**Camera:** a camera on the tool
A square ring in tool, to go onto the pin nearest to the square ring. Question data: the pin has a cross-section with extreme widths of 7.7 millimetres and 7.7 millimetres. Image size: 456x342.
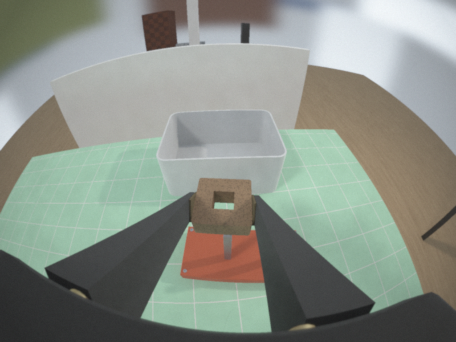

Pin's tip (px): (227, 233)
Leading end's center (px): (223, 211)
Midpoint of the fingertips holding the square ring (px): (223, 203)
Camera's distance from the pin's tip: 17.4 cm
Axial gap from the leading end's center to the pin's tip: 42 mm
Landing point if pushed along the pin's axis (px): (224, 236)
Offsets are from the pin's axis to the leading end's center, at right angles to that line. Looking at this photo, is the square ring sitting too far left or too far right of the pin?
It's sitting too far left.
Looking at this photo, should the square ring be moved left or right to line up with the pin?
It should be moved right.
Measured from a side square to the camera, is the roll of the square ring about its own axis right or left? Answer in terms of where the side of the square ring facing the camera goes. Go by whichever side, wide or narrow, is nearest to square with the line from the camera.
Left
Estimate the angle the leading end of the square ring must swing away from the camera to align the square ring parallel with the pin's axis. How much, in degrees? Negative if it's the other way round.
0
